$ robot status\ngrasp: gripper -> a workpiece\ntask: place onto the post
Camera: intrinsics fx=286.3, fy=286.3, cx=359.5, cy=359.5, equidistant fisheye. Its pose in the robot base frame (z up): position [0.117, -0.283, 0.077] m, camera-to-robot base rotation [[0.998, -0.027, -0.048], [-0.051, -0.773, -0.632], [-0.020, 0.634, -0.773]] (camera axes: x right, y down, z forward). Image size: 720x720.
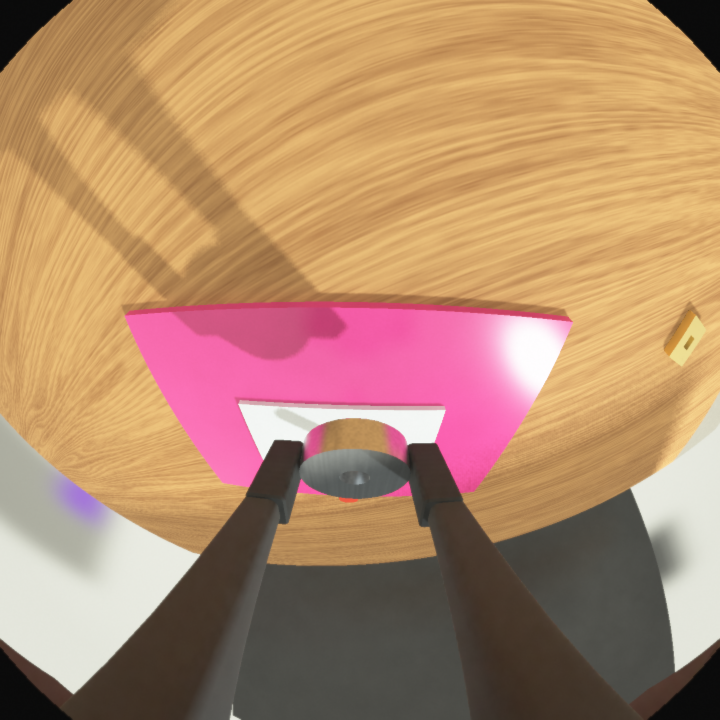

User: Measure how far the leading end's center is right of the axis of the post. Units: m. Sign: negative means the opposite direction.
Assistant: 0.002
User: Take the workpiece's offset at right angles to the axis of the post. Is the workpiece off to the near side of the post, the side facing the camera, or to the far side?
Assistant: near
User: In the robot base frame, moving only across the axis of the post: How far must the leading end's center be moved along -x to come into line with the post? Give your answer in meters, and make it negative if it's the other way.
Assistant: 0.005
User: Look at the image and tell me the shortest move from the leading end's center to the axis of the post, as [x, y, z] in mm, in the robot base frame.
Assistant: [-5.1, -37.6, 0.0]
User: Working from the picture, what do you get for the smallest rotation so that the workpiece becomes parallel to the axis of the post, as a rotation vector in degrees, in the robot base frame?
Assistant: [0, -1, 0]
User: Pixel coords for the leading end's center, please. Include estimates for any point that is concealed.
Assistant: (355, 449)
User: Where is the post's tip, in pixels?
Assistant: (348, 499)
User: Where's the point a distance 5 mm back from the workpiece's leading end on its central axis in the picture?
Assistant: (355, 464)
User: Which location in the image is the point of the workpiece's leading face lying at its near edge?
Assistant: (357, 417)
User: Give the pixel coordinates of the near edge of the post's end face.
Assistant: (348, 495)
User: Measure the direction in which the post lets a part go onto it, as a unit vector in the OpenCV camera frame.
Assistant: [0.02, -0.63, 0.77]
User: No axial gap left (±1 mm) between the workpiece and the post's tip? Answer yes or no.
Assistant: yes
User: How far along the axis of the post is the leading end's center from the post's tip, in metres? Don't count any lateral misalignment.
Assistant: 0.000 m
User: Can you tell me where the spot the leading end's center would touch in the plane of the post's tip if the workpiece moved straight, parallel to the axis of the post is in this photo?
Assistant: (355, 448)
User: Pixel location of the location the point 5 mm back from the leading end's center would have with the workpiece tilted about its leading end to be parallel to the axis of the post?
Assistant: (354, 464)
